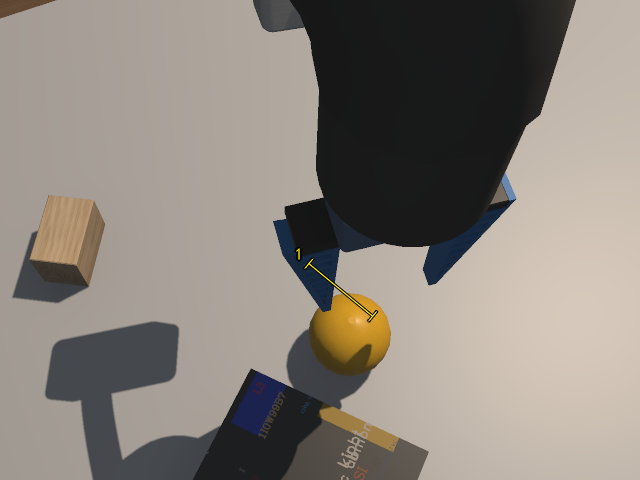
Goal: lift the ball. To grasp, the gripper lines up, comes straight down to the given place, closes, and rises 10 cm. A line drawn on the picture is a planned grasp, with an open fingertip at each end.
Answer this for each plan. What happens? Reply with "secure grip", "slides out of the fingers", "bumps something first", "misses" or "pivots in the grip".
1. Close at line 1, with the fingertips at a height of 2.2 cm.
bumps something first
